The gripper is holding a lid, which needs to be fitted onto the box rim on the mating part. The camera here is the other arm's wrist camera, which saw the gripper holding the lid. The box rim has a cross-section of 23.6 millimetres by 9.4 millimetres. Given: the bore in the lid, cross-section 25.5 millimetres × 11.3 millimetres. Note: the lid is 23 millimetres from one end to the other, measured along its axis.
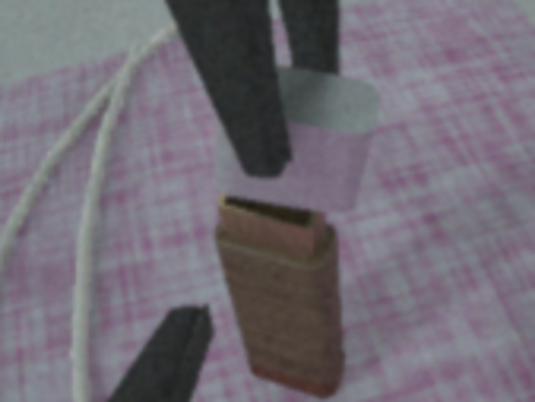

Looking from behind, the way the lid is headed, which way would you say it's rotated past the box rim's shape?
Counterclockwise.
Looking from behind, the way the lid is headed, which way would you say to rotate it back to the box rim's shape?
Clockwise.
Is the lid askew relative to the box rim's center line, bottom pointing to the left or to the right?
left
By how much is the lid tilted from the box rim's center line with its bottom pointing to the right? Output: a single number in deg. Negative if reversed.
-11
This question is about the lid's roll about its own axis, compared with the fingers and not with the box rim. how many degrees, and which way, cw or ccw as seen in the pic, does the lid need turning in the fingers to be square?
15° cw
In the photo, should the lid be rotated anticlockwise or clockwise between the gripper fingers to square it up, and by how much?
It should be rotated 15° clockwise between the fingers.
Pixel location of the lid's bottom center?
(286, 177)
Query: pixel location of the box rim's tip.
(269, 202)
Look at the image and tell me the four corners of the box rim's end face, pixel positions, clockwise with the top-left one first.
(232, 175), (326, 199), (311, 230), (214, 204)
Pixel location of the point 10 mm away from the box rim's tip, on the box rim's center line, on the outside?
(265, 171)
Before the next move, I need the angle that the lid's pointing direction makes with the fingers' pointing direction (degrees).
18°
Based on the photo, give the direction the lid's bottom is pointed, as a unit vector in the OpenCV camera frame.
[-0.20, 0.64, 0.75]
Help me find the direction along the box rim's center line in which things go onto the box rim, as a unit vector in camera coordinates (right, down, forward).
[-0.01, 0.64, 0.77]
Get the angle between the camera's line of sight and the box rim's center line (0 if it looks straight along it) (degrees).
42°
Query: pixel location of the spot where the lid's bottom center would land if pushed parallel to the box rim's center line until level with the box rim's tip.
(290, 206)
